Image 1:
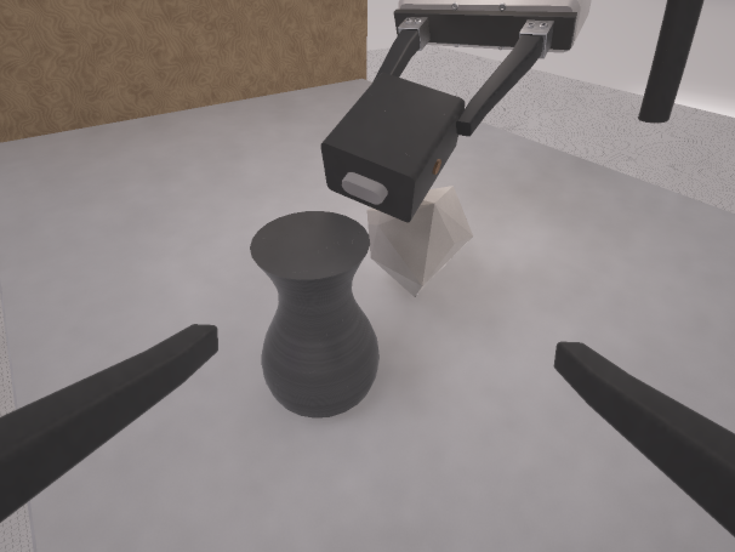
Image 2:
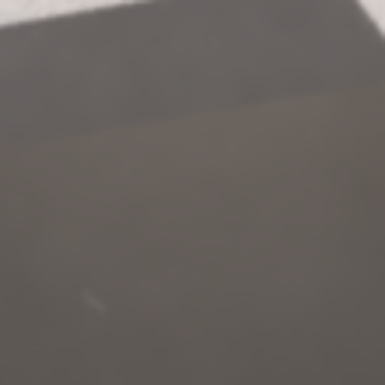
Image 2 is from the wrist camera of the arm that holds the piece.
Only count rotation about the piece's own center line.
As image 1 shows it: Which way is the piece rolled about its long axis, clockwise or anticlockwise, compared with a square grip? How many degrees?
13° clockwise

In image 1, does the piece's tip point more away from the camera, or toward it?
toward

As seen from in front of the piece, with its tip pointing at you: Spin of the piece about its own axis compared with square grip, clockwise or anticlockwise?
clockwise
